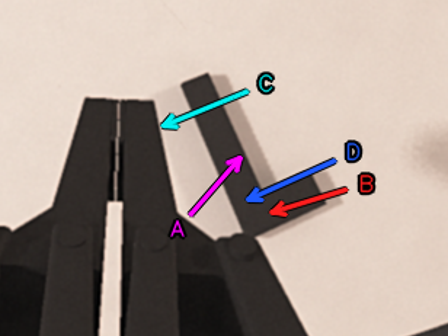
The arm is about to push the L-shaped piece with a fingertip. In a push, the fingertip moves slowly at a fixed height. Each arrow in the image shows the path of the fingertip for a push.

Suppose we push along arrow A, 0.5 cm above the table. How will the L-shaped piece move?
It slides along with almost no turn.
